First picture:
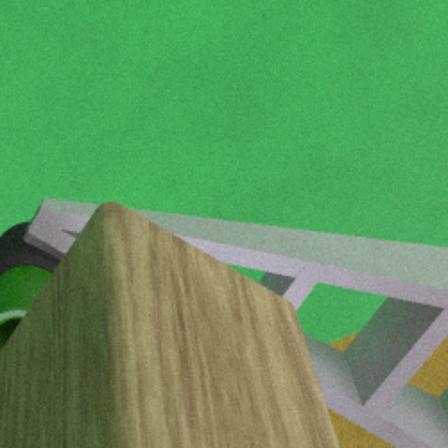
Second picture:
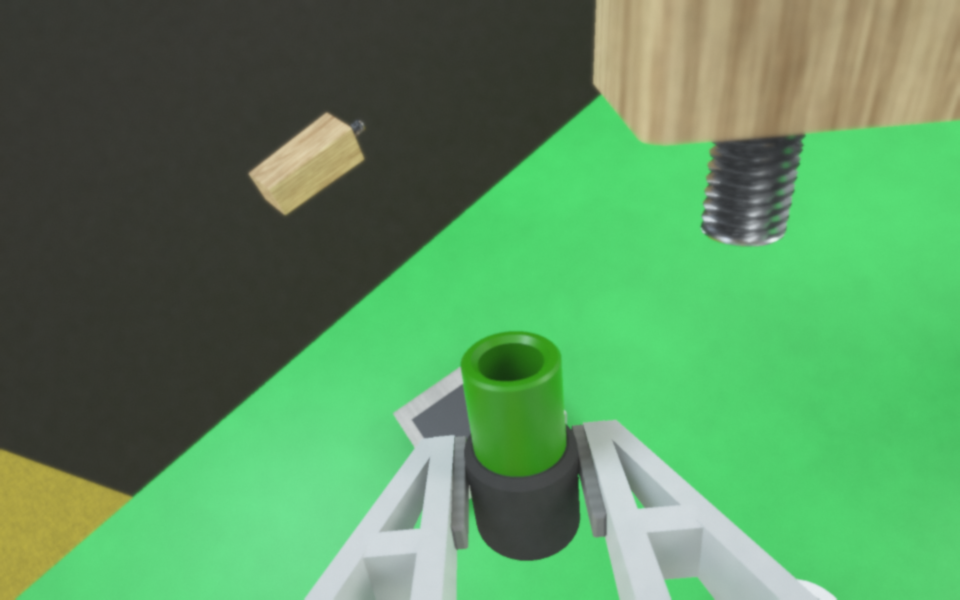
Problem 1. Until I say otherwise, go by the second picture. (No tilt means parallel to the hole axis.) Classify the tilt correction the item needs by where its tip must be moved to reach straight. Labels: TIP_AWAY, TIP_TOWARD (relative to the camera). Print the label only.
TIP_TOWARD
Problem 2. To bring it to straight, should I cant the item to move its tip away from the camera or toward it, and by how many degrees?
Tip toward the camera, 2°
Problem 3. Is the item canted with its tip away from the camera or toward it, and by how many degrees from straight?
Tip away from the camera, 2°
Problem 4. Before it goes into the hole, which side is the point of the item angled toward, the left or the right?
It's angled toward the left.
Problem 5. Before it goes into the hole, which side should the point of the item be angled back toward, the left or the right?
It should be angled back toward the right.
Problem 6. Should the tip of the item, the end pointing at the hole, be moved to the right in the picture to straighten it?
Yes
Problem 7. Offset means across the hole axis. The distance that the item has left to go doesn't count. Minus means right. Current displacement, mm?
-25 mm
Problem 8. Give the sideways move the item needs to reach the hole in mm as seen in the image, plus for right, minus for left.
-25 mm
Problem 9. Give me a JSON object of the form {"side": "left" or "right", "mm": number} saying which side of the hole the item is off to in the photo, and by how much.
{"side": "right", "mm": 25}
